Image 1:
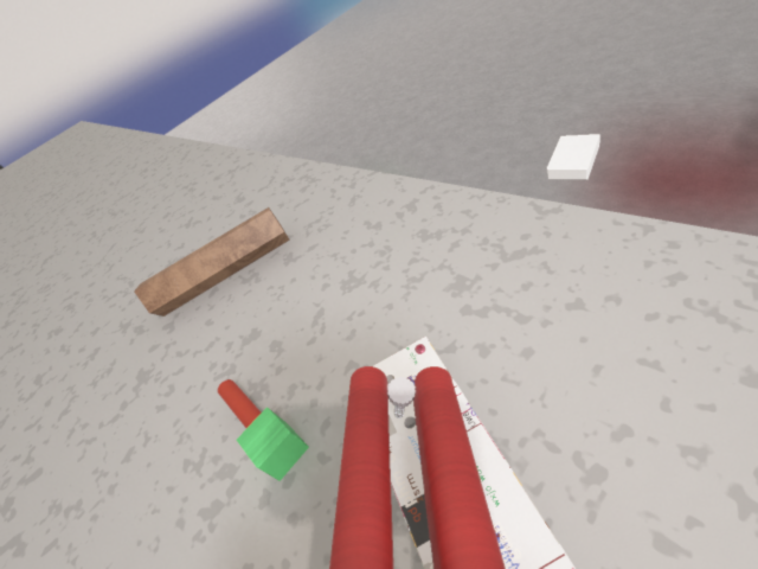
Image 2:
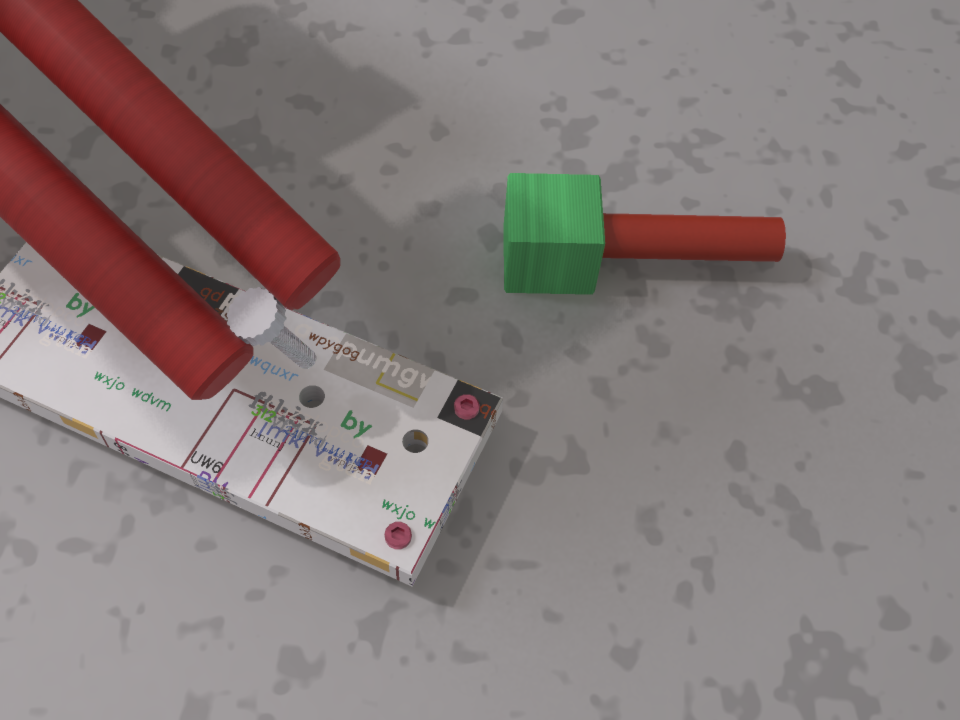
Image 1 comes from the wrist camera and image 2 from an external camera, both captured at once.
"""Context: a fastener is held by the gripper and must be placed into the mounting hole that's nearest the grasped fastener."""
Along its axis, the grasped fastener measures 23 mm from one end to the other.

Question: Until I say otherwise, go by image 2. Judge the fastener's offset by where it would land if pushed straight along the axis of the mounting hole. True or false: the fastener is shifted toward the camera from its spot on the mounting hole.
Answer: False
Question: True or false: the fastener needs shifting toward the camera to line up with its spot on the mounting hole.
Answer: True
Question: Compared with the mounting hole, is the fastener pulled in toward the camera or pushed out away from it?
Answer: Pushed out
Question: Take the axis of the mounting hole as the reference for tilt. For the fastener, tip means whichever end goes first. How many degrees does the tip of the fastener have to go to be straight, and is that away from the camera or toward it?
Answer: 5°, toward the camera
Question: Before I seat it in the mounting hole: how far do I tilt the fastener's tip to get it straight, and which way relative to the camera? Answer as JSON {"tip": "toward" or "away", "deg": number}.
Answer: {"tip": "toward", "deg": 5}
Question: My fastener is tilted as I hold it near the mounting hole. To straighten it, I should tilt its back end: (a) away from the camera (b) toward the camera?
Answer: a
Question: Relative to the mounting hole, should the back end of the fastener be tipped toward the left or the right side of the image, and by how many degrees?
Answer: Toward the right side, 20 degrees
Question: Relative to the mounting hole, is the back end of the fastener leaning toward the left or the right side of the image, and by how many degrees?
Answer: Toward the left side, 20 degrees
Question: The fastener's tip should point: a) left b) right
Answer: a
